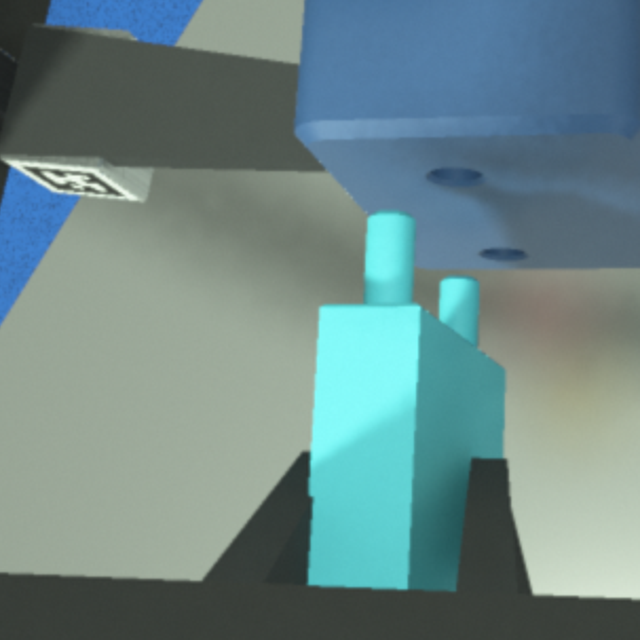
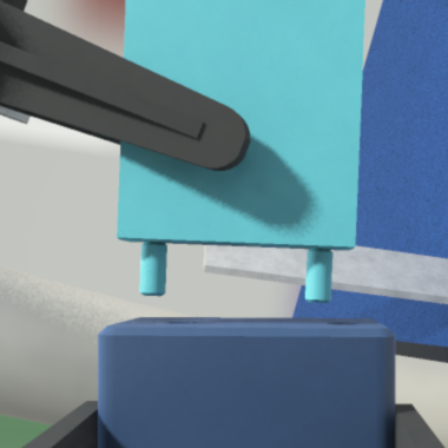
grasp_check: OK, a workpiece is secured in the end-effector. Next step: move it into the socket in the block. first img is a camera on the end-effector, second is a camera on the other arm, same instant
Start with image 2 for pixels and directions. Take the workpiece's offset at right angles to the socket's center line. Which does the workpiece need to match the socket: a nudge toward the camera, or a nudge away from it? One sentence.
It needs a nudge away from the camera.
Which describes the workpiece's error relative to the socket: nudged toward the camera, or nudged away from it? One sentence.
It's nudged toward the camera.
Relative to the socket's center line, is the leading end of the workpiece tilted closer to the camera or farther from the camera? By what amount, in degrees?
0°
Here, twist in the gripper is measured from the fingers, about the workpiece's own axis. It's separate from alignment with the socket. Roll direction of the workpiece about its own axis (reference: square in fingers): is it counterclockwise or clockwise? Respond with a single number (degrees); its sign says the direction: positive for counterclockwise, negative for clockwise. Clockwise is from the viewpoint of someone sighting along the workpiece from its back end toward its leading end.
11
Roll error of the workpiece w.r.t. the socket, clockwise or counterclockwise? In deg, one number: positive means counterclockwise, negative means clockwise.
2
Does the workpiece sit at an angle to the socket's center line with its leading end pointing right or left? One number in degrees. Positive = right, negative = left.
-2
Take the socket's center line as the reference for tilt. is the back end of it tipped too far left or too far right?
right
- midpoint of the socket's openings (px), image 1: (482, 219)
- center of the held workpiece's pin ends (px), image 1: (429, 249)
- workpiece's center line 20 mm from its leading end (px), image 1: (422, 425)
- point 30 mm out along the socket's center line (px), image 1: (471, 477)
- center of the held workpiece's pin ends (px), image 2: (235, 299)
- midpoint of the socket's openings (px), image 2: (262, 323)
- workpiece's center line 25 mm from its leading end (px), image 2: (240, 169)
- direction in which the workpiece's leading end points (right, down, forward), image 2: [-0.04, 1.00, 0.01]
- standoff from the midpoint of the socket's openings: 4.9 mm
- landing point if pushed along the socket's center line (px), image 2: (235, 324)
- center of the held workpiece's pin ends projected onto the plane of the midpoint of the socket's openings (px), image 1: (432, 208)
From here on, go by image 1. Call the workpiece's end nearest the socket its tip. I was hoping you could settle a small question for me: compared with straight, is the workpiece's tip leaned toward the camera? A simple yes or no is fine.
Yes
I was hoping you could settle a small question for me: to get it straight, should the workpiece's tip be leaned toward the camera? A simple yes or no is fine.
No
